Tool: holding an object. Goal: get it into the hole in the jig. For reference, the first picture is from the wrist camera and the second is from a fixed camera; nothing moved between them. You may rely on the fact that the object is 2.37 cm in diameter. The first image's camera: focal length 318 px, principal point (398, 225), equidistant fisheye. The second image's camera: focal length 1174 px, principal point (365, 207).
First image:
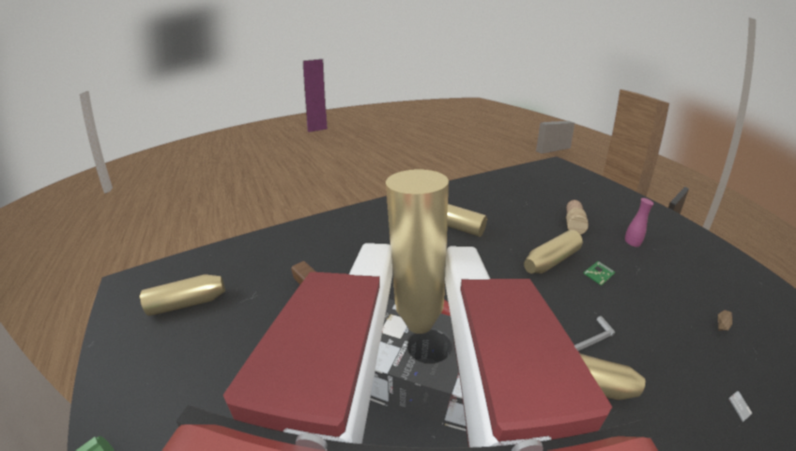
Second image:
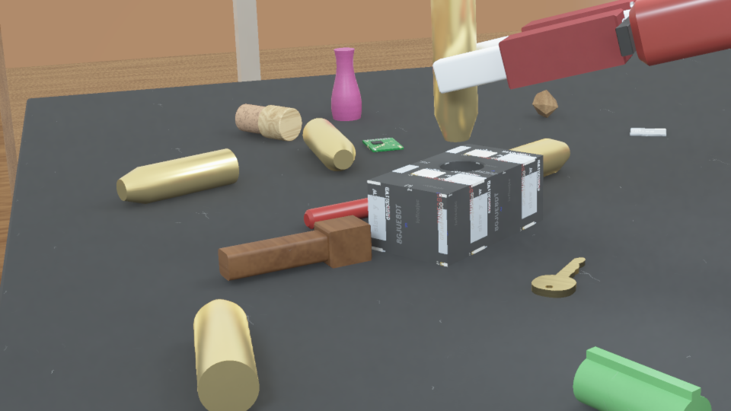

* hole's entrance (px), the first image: (429, 345)
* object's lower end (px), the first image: (419, 323)
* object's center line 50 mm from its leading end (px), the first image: (418, 244)
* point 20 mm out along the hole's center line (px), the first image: (432, 321)
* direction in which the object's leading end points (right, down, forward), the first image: [0.05, 0.86, 0.51]
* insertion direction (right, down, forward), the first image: [0.00, 0.86, 0.51]
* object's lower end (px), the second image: (456, 138)
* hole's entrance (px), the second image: (461, 165)
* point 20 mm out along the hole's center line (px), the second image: (461, 130)
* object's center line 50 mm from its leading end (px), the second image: (454, 48)
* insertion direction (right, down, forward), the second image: [0.03, 0.96, 0.29]
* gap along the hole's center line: 16.9 mm
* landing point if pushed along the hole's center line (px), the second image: (457, 168)
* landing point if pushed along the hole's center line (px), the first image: (418, 343)

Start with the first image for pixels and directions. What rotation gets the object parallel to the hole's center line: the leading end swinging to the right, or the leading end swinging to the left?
left

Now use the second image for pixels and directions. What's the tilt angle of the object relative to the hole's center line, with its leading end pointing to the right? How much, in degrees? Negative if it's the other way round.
1

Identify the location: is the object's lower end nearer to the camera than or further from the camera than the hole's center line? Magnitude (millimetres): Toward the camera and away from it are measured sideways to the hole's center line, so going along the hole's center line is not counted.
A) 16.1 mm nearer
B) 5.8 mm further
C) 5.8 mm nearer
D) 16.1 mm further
C

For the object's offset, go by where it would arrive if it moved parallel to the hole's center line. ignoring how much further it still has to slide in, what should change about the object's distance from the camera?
make it farther
